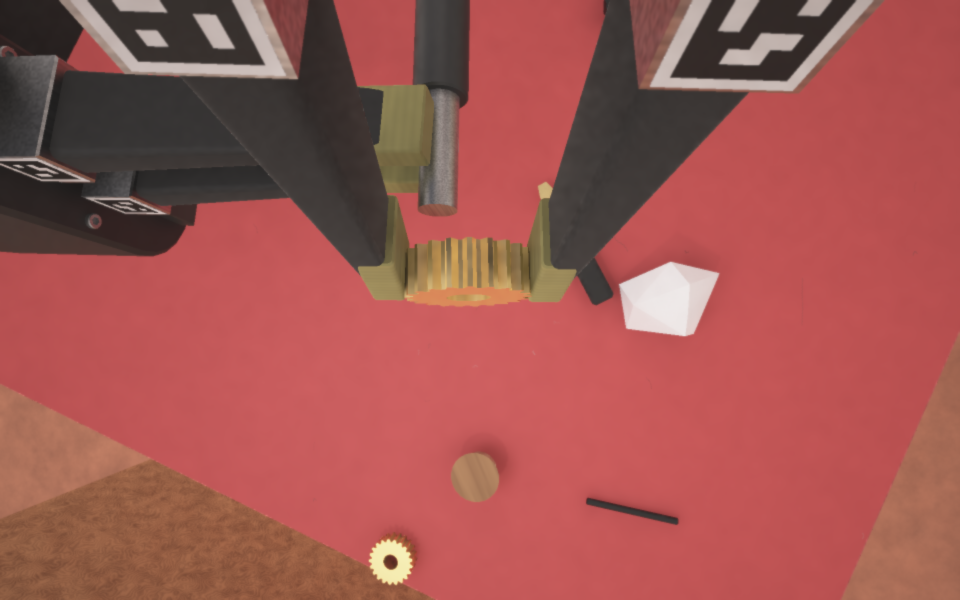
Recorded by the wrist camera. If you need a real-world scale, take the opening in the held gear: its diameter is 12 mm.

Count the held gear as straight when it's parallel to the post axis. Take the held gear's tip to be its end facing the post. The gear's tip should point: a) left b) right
b
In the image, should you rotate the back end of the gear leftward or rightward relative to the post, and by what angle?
Leftward, 2°
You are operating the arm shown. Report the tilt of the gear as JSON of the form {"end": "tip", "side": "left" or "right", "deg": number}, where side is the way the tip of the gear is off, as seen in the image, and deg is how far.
{"end": "tip", "side": "left", "deg": 2}
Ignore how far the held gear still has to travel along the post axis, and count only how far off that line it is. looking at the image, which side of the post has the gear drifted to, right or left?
right
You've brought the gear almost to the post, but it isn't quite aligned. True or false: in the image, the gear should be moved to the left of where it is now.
True
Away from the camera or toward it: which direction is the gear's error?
Away from the camera.
